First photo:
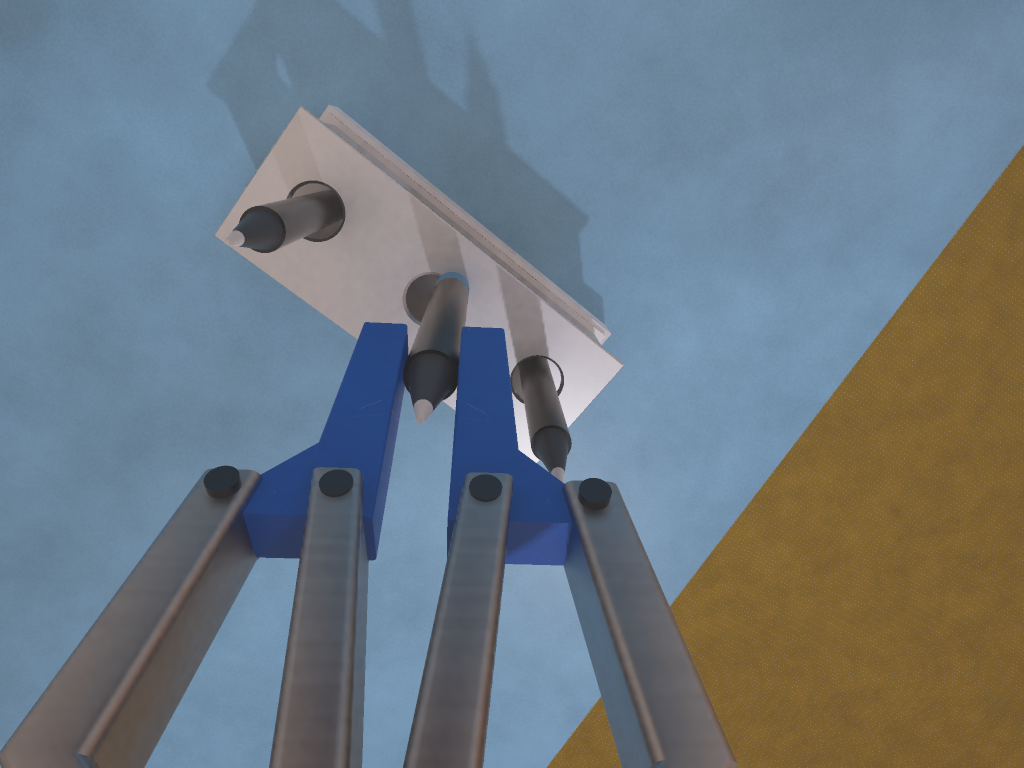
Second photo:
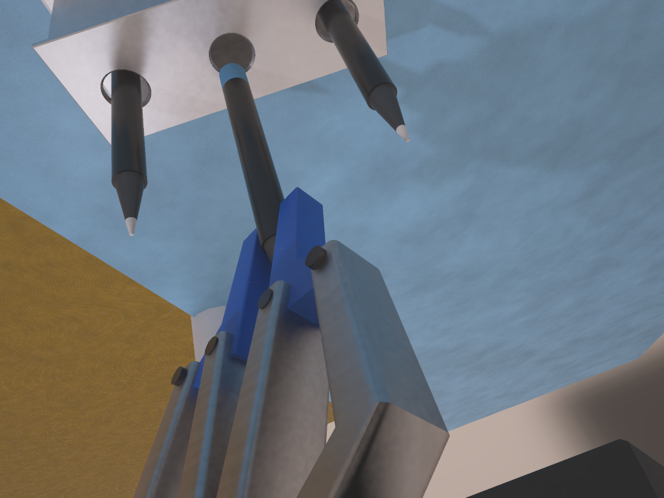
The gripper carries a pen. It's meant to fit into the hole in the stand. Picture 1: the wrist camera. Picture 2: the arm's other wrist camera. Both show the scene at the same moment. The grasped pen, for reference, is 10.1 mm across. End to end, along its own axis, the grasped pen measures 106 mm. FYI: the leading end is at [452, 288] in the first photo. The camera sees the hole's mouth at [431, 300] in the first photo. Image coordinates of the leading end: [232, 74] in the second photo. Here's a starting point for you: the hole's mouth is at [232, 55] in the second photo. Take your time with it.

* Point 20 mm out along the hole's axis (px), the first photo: [425, 315]
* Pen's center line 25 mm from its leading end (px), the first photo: [448, 306]
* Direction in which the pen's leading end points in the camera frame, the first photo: [-0.04, -0.32, 0.95]
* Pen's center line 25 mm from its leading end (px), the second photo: [243, 113]
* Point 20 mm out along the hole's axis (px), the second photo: [241, 86]
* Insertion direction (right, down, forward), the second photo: [-0.28, -0.78, 0.56]
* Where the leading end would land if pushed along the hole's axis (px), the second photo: [232, 73]
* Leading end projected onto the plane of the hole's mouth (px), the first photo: [452, 288]
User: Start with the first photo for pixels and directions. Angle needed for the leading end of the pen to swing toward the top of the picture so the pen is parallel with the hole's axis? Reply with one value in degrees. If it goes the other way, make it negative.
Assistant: 0.0
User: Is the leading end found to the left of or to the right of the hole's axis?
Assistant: Right
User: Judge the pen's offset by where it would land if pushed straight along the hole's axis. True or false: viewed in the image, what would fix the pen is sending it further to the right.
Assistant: False
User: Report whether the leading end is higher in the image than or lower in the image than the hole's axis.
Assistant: Higher
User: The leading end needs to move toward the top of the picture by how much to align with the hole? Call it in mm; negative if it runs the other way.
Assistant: -3.7
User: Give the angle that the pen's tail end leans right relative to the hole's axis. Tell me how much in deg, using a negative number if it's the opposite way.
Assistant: 0.0
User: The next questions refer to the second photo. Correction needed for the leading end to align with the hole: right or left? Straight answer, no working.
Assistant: Right
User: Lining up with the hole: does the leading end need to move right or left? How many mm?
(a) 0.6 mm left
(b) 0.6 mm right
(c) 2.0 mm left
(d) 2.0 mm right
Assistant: d
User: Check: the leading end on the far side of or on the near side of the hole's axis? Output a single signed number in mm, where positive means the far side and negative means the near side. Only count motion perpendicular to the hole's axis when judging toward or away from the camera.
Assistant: 7.2
